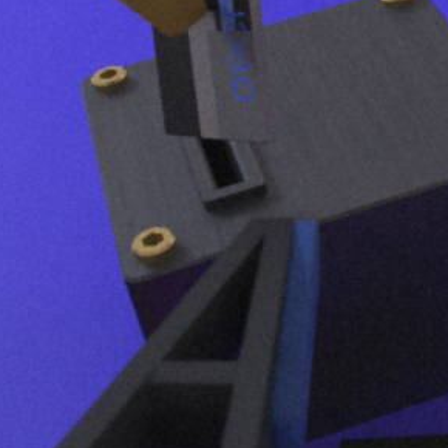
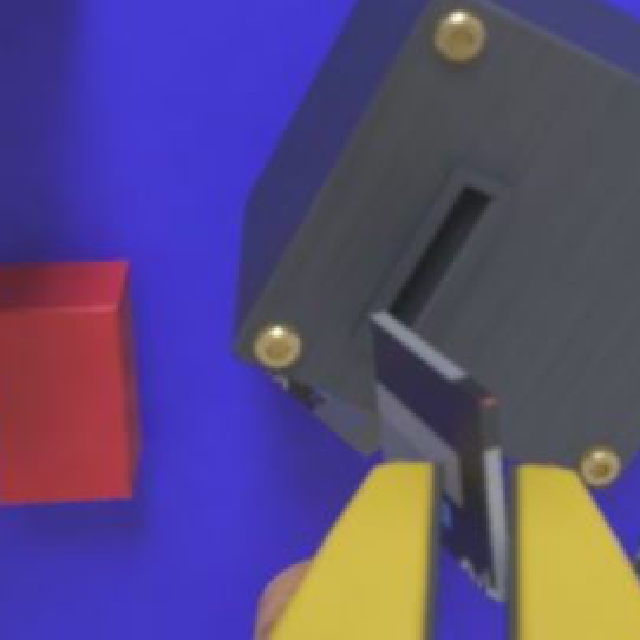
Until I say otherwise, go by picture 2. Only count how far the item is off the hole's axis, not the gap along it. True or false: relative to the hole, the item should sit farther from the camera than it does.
False
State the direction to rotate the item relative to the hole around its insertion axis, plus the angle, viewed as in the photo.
clockwise, 30°
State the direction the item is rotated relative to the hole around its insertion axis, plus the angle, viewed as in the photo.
counterclockwise, 30°
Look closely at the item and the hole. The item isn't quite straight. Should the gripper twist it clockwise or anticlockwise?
clockwise
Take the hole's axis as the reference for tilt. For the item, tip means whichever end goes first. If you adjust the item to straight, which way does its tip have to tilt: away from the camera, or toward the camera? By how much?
Toward the camera, 13 degrees
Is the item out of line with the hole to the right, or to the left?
left
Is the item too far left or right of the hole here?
left
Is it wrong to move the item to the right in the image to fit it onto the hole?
No
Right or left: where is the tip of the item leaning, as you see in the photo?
left
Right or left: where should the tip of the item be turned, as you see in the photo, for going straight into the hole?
right
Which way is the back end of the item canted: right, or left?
It's canted right.
